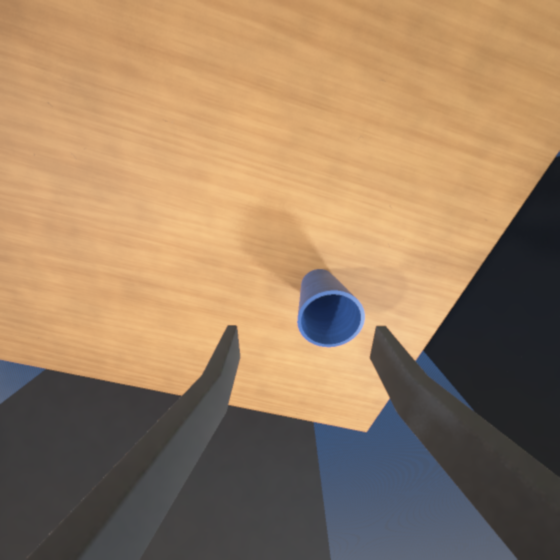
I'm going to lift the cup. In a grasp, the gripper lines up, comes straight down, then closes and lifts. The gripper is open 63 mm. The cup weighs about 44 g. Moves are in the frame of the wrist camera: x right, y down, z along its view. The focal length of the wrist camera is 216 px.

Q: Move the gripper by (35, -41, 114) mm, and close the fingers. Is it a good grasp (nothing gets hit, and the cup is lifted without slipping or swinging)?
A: No.

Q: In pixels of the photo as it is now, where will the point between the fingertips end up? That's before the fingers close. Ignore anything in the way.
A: (327, 268)

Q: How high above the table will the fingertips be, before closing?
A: 46 mm

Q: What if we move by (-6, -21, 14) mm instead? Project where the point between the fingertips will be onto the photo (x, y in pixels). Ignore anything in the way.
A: (291, 296)

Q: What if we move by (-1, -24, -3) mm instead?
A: (304, 292)

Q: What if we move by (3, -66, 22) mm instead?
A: (306, 216)

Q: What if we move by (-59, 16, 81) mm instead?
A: (224, 333)

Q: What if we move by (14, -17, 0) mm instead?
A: (335, 306)

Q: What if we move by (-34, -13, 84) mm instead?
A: (254, 298)

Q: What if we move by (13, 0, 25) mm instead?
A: (322, 330)

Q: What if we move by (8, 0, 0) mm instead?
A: (322, 342)
